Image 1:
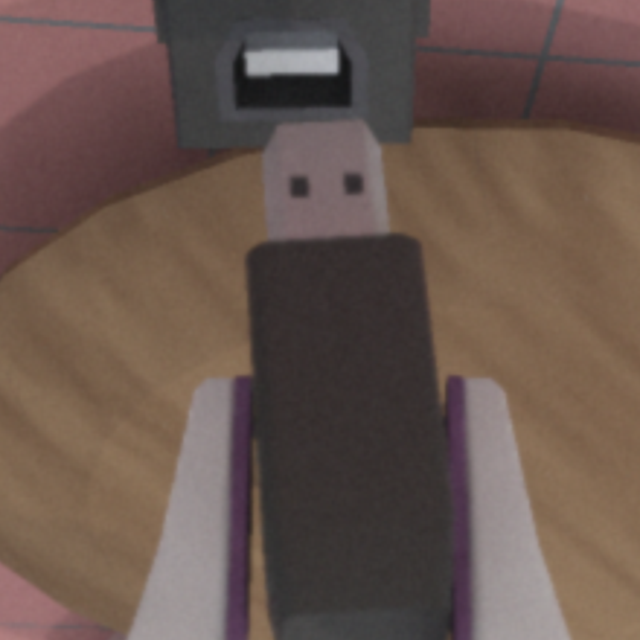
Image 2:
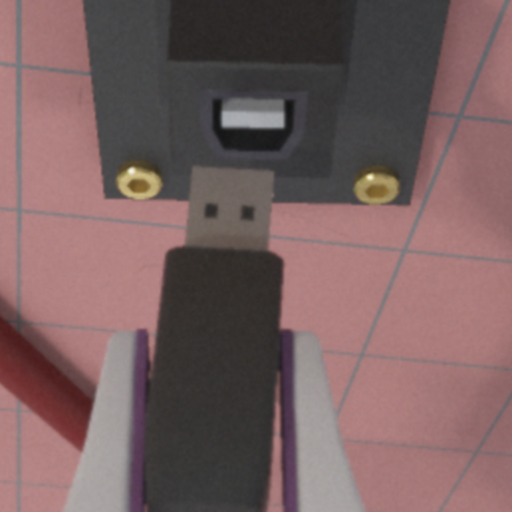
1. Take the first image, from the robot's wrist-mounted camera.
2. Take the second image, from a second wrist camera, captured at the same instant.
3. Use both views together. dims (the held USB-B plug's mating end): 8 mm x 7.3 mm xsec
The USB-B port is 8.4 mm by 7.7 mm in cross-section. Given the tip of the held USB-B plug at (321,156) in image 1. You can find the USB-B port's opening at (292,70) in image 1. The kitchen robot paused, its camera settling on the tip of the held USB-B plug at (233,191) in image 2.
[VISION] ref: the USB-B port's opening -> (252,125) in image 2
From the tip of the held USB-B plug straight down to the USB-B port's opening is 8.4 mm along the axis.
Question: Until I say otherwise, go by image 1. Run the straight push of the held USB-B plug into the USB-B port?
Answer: Not yet. Tilt the held USB-B plug's rear end 3° to the left, pivoting on its tip. Shift the held USB-B plug 1.9 mm to the left and 0.5 mm away from the viewer. Then push it straight in.
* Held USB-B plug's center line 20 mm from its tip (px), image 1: (342,399)
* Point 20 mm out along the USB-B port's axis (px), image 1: (296,298)
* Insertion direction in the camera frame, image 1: [-0.03, -0.86, 0.52]
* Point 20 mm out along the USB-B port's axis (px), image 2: (249,281)
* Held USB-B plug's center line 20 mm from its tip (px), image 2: (218,357)
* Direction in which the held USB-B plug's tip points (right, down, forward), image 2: [0.07, -0.86, 0.51]
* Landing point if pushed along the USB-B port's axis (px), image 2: (234,128)
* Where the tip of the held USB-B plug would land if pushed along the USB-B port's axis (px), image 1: (318,64)
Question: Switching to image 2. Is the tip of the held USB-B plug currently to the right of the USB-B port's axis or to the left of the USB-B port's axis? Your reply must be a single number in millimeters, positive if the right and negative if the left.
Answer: -1.9
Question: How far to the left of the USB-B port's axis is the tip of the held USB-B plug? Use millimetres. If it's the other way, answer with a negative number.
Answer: 1.9
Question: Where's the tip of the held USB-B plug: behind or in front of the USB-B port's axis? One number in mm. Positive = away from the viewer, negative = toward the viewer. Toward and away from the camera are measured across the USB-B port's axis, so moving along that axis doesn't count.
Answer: 0.5
